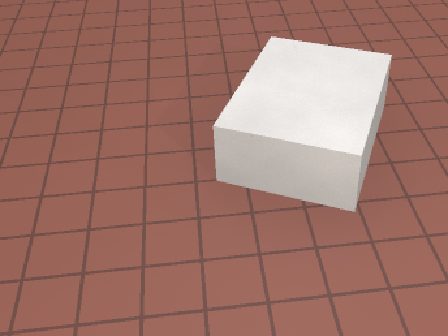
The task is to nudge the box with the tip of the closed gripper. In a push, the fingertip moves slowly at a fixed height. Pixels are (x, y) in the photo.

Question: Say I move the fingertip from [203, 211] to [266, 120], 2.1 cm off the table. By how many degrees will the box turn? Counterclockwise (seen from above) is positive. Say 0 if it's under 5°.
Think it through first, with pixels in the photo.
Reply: In the photo, it goes mostly up.
The center of mass is at [308, 114]. Projected to the push's height, it's at [309, 100].
The push's line passes left of the center of mass.
Pushing up, left of the center of mass, turns it clockwise.
Answer: -14
